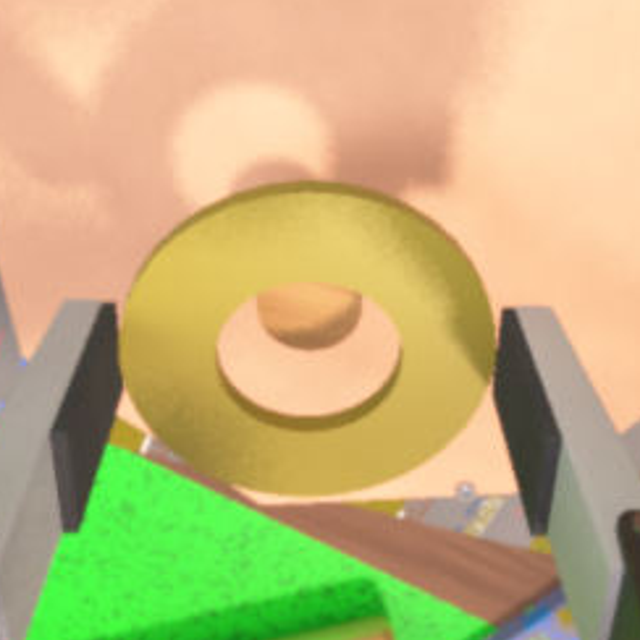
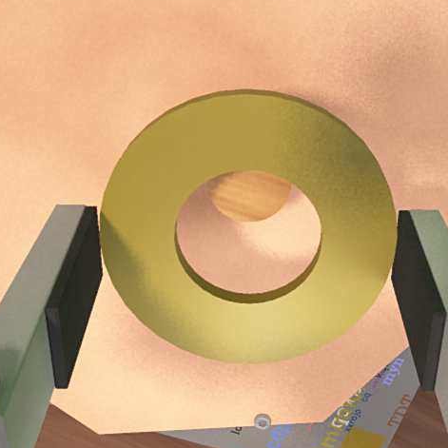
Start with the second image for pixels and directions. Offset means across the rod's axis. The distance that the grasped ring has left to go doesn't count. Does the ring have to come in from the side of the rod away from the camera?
Yes
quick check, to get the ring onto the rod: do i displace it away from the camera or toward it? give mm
toward the camera, 3.8 mm
